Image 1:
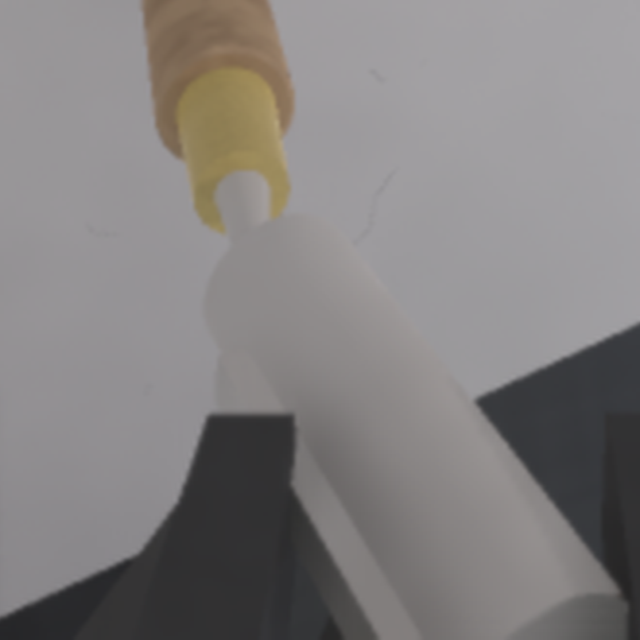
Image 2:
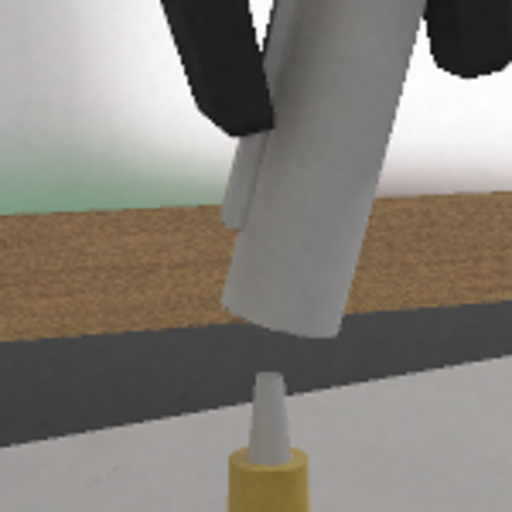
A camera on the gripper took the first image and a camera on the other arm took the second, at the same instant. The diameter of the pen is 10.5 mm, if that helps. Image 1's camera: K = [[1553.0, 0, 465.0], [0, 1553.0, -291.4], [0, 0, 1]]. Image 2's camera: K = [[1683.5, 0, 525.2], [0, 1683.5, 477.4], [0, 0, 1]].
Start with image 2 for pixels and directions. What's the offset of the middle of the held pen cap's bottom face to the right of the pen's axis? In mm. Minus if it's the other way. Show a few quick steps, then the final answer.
Leading end at [279, 319], pen at [269, 375]
Gap along the axis ≈ 6.4 mm
Pushed straight on, it lands at [278, 371]
Its miss has a component of 9.0 px to the right
Scale that way ≈ 8.58 px/mm
Offset = 9.0 / 8.58 = 1.0 mm
Answer: 1.0
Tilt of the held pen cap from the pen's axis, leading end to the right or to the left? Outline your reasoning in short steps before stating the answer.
Leading end at [279, 319]
30 mm back along its center line: [344, 66]
If it were straight, that would be at [281, 57]
The difference has a component of 63.7 px to the right
At about 9.02 px/mm, that's 63.7 / 9.02 = 7.1 mm
Its back end leans asin(7.1 / 30) = 14° that way, so its leading end points to the left
Answer: left
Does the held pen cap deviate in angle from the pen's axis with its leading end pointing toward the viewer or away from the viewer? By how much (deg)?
4° toward
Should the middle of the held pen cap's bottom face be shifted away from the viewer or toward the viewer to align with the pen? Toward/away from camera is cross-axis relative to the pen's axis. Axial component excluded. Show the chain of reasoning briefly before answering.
Image 2: leading end at [279, 319], pen at [269, 375]
Image 1: leading end at [278, 284], pen at [254, 257]
Let g be the gap along the axis, d the offset away from image 2's camera, and s the offset to the right in image 2
s ≈ 1.0 mm
In image 2 it looks 6.6 mm out along the axis: 0.95 g + 0.3 d = 6.6
In image 1 it looks 2.8 mm out along the axis: 0.59 g - 0.75 d + 0.29 s = 2.8
Solving: g = 6.4 mm, d = 1.7 mm
Answer: toward
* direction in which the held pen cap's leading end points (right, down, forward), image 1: [-0.47, -0.24, 0.85]
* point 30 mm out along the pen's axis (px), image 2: [271, 117]
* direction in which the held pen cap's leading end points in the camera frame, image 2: [-0.28, 0.93, 0.24]
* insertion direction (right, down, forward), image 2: [-0.06, 0.93, 0.35]
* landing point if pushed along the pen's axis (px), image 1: [269, 241]
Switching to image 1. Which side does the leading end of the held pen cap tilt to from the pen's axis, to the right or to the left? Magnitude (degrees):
14° left
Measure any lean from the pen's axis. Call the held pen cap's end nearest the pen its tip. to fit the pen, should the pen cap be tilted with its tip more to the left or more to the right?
right
